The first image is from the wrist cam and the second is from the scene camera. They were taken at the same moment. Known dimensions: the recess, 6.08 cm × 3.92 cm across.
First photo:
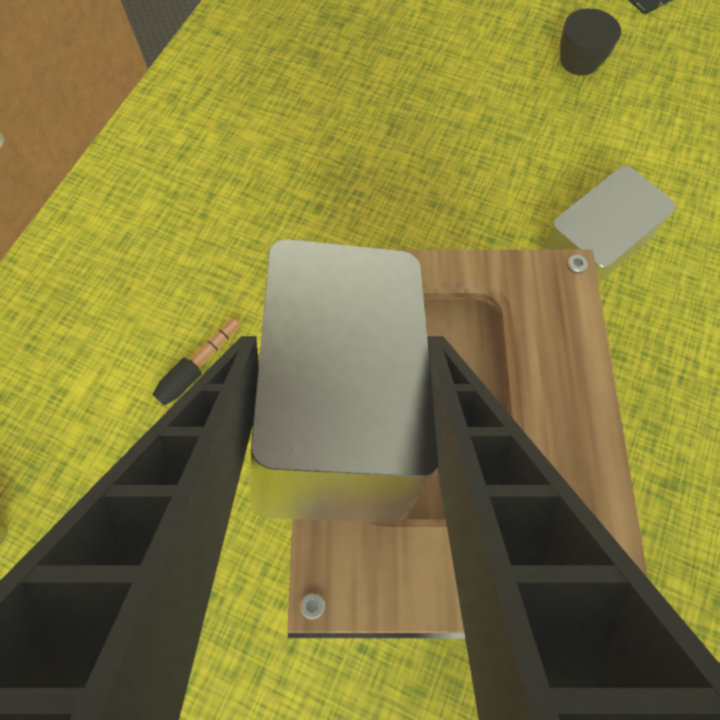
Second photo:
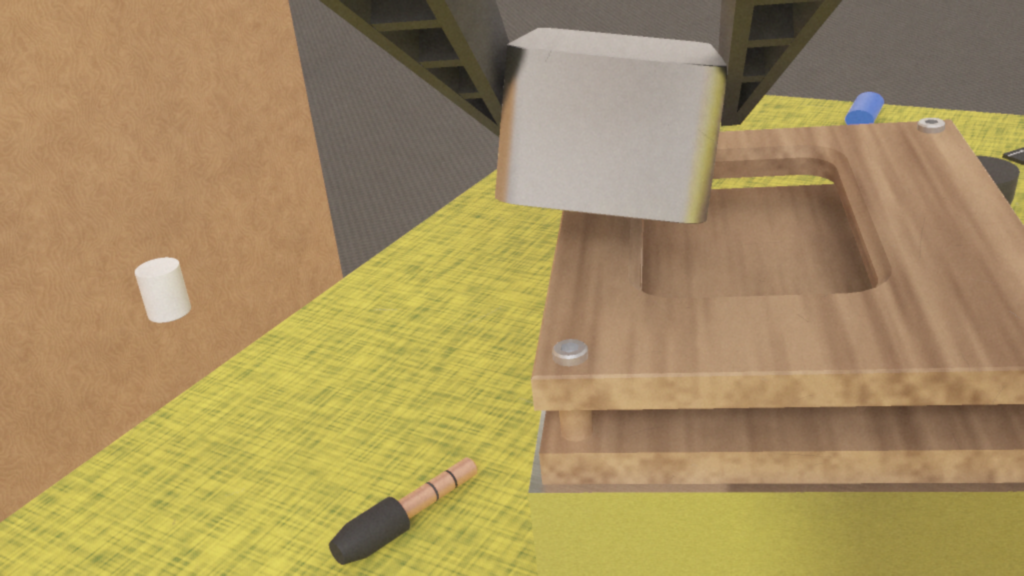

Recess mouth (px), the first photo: (435, 395)
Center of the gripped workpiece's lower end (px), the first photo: (332, 404)
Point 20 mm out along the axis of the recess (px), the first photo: (445, 366)
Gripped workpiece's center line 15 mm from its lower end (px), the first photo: (340, 369)
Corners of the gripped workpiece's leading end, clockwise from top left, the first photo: (266, 306), (397, 317), (411, 523), (247, 517)
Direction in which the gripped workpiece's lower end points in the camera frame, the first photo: [-0.16, 0.56, 0.81]
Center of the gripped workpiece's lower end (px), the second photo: (605, 181)
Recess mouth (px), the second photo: (747, 211)
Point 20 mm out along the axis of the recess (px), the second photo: (747, 109)
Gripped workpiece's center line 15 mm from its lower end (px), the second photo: (614, 98)
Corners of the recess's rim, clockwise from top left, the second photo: (643, 156), (832, 147), (885, 286), (638, 293)
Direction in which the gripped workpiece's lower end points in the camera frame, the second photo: [-0.08, 0.95, 0.29]
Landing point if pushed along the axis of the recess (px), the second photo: (608, 230)
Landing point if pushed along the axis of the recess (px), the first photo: (333, 417)
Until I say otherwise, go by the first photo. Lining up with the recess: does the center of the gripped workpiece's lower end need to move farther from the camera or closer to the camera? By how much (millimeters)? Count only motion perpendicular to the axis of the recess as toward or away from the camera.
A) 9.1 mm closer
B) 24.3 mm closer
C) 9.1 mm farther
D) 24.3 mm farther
C
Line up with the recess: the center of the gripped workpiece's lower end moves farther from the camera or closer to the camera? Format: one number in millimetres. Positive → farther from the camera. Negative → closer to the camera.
9.1
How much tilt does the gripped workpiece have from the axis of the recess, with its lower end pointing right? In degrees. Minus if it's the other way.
-7
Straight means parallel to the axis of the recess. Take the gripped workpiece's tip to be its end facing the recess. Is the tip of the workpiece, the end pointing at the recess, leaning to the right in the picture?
No
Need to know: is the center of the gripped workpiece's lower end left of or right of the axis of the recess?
Left
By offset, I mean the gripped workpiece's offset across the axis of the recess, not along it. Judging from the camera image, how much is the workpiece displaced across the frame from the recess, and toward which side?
24.6 mm toward the left
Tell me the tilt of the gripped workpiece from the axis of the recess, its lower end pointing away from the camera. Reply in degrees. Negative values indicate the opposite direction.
-14
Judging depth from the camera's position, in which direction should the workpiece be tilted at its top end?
Toward the camera's position
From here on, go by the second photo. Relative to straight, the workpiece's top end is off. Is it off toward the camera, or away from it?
away
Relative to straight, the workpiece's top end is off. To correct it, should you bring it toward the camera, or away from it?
toward
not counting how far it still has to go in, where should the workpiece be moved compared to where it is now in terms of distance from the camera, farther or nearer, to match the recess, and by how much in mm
farther, 5.8 mm
